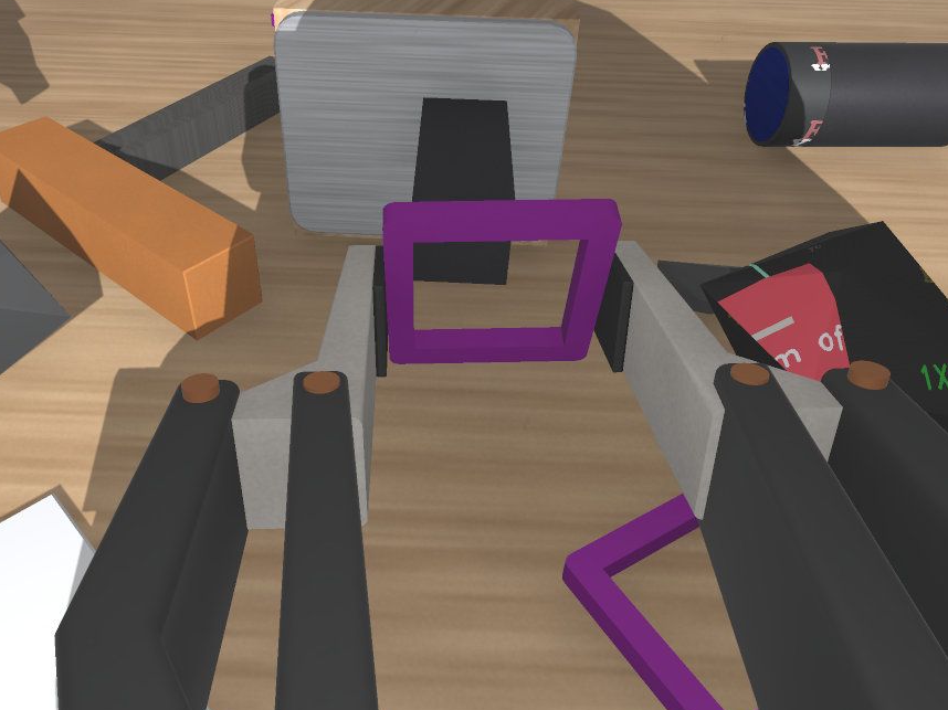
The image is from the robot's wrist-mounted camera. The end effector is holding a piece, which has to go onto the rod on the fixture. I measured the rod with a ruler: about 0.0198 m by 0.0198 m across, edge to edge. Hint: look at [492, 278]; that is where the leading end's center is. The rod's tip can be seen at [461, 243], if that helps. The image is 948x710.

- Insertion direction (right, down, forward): [0.05, -0.64, 0.77]
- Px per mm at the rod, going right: 5.0
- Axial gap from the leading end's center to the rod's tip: 12.6 mm
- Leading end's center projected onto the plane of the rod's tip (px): [491, 241]
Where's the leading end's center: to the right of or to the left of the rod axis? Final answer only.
Right
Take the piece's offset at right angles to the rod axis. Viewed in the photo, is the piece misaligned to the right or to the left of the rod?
Right
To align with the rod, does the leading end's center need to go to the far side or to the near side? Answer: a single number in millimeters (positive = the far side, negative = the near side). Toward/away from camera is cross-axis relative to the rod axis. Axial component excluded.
0.3
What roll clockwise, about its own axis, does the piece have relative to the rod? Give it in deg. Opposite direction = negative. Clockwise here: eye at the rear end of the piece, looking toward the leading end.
-1
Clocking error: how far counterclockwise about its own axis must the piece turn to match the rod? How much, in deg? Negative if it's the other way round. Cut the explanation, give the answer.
-1
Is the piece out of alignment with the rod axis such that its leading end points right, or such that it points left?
Left
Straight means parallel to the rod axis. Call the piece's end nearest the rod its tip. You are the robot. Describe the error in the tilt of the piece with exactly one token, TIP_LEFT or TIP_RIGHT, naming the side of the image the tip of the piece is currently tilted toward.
TIP_LEFT
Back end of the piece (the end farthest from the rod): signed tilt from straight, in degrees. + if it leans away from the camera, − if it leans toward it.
12°
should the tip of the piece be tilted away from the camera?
yes
